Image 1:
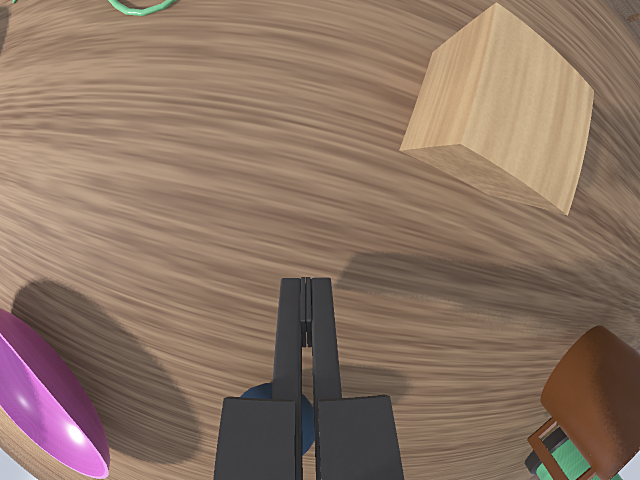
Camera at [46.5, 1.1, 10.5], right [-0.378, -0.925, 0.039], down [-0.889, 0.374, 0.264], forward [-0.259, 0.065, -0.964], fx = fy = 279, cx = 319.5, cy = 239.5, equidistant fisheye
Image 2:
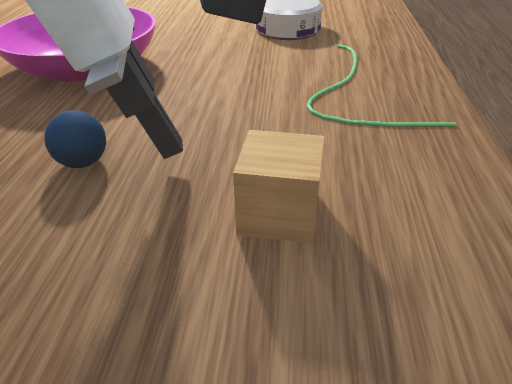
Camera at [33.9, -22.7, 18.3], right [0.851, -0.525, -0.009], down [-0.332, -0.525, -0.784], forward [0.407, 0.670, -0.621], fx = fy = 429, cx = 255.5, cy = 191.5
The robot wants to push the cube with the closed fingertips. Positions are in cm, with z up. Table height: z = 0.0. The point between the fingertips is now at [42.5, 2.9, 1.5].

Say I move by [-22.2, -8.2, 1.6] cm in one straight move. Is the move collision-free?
Yes.
